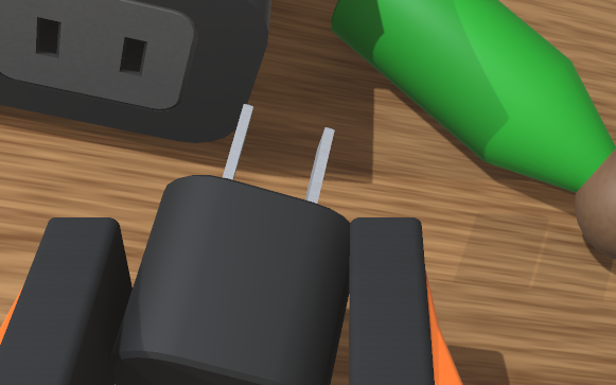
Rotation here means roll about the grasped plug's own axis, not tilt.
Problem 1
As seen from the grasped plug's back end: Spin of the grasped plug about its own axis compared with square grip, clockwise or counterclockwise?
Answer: Clockwise

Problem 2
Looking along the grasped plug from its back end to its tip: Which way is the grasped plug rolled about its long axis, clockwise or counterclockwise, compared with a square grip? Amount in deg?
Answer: Clockwise, 13.1°

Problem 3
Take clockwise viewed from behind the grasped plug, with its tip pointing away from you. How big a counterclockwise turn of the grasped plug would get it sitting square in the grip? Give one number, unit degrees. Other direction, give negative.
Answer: 13.1
